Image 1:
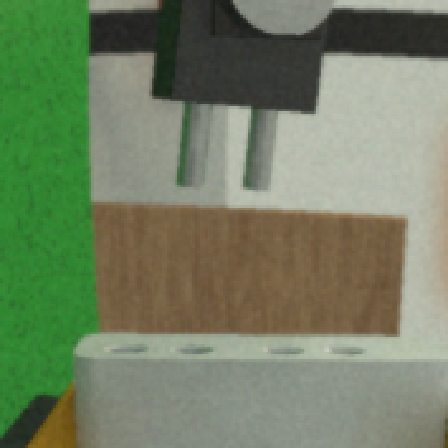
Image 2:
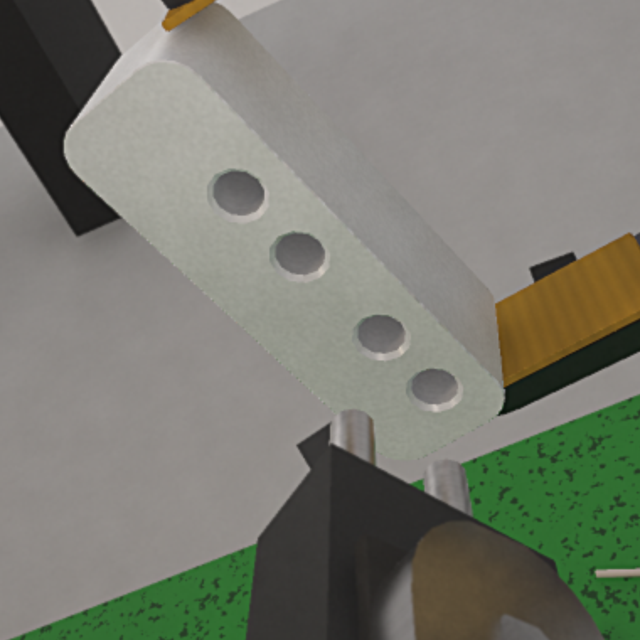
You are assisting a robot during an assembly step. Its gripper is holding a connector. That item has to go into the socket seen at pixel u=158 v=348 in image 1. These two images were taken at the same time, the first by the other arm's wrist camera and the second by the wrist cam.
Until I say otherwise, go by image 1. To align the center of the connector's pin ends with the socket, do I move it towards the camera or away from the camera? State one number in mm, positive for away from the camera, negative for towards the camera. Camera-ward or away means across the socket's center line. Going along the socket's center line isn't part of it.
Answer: +7.5
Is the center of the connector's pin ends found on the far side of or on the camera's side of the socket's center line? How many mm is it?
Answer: Camera's side, 7.5 mm
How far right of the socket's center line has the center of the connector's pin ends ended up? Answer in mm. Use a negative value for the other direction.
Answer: +10.7
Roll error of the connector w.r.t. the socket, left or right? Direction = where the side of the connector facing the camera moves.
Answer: Right
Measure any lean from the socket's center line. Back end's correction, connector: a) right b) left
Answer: b
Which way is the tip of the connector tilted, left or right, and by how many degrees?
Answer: Left, 3 degrees
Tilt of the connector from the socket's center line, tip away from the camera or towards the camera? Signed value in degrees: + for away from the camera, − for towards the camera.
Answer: +8
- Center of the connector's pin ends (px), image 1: [223, 187]
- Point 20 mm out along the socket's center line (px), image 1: [160, 240]
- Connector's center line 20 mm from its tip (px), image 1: [236, 70]
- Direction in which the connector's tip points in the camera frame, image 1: [-0.12, 0.95, 0.28]
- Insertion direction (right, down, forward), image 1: [-0.04, 0.99, 0.16]
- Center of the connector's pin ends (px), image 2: [399, 452]
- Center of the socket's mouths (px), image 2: [408, 364]
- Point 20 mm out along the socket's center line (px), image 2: [406, 471]
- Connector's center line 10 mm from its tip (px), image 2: [404, 517]
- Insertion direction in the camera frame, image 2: [0.08, -0.50, 0.86]
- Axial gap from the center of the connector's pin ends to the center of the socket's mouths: 29.8 mm
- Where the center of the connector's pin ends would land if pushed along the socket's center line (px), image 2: [404, 289]
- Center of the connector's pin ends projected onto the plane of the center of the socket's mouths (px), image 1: [218, 359]
